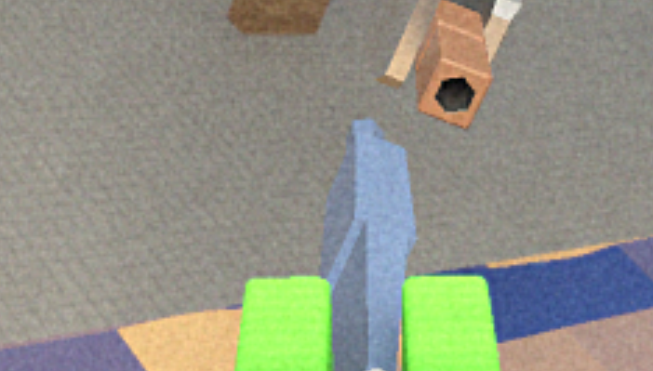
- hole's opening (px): (455, 95)
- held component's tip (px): (364, 133)
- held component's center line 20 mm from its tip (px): (365, 214)
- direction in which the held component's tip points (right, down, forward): [-0.02, -0.55, 0.84]
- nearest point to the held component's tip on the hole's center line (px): (460, 134)
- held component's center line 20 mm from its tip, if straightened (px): (363, 214)
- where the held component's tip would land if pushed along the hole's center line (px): (365, 93)

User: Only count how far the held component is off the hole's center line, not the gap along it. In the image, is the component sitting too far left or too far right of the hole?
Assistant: Left

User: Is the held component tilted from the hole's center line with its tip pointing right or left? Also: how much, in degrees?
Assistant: left, 1 deg

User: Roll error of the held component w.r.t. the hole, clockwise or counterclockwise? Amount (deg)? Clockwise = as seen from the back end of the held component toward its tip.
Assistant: 0 deg

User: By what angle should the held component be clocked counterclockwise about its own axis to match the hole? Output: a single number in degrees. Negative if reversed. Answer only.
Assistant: 0
